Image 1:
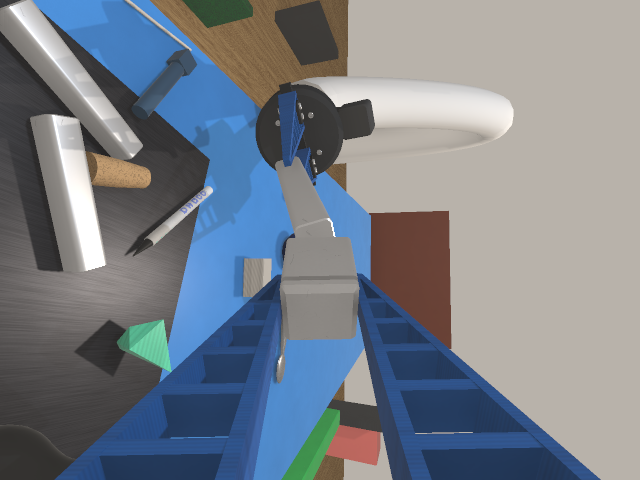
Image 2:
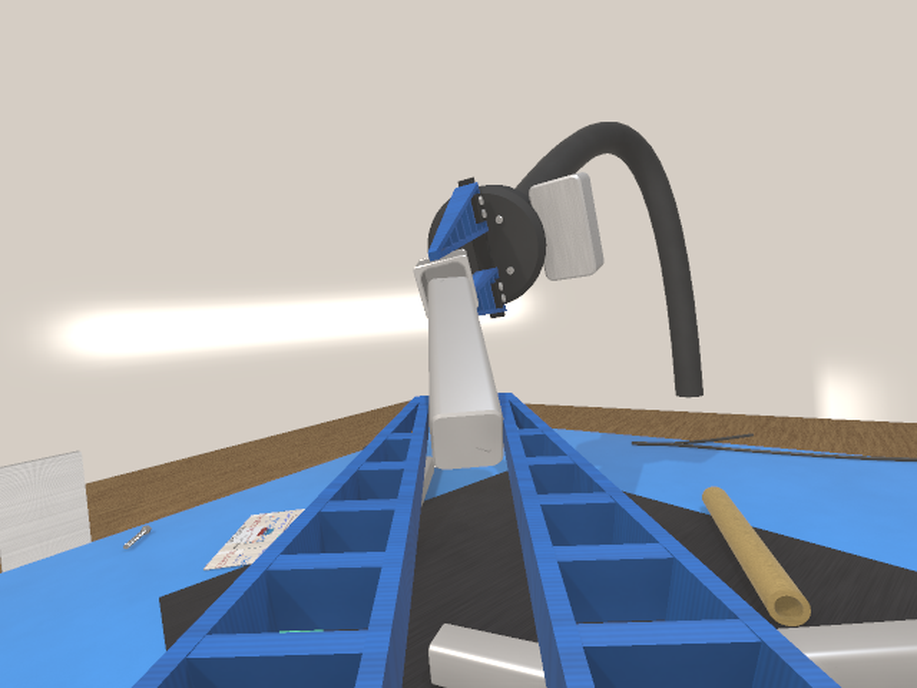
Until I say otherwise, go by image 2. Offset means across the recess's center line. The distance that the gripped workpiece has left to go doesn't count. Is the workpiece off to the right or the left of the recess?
It's off to the right.

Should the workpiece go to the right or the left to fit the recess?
It should go to the left.

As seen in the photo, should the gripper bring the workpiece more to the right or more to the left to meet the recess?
It should bring it more to the left.

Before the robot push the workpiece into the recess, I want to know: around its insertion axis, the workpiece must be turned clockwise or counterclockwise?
Counterclockwise

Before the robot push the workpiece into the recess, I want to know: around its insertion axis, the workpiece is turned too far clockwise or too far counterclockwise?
Too far clockwise

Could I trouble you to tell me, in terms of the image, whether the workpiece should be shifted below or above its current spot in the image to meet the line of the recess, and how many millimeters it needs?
Above, 1 mm

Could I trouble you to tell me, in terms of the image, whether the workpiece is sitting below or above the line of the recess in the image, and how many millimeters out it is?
Below, 1 mm

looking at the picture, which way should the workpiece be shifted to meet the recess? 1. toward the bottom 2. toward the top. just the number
2

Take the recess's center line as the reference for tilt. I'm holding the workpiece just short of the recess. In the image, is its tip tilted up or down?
Up

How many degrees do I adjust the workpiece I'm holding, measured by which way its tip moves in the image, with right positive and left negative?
3.5°

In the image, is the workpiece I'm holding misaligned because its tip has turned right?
No
